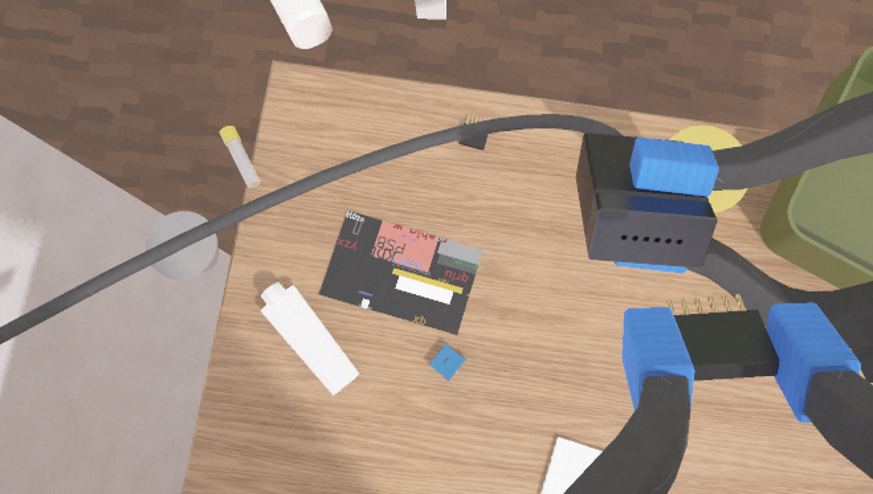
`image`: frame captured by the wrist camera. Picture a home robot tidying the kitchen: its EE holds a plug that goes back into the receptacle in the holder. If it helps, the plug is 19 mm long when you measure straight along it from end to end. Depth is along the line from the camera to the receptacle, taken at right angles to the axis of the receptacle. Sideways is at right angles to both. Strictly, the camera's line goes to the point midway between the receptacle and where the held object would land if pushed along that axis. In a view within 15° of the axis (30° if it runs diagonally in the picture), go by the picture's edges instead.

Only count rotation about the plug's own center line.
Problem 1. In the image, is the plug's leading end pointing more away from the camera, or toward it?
Away
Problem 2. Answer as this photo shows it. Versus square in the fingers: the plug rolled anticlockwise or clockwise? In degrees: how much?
Anticlockwise, 3°
